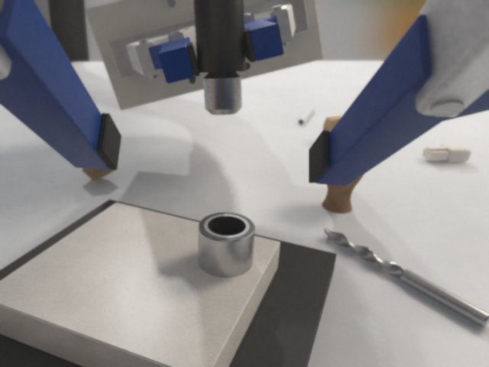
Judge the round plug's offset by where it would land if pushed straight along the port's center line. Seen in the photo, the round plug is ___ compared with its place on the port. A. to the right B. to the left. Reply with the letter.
B
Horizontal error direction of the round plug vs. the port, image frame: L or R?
L
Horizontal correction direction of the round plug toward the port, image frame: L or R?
R
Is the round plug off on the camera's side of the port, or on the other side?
the other side
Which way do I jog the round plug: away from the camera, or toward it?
toward
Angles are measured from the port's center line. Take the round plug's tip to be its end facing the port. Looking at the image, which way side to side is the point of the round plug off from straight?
Right
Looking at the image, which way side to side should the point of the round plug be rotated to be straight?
Left
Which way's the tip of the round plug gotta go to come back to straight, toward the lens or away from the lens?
Away
